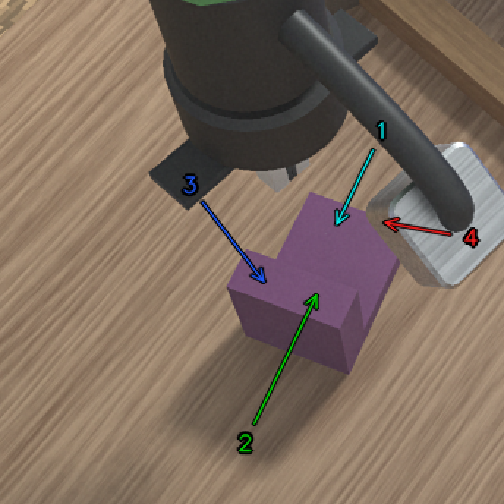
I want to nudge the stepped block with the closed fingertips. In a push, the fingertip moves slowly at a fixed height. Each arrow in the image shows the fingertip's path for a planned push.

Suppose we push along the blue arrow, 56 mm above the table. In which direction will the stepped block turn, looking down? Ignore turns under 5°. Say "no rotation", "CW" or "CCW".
CCW
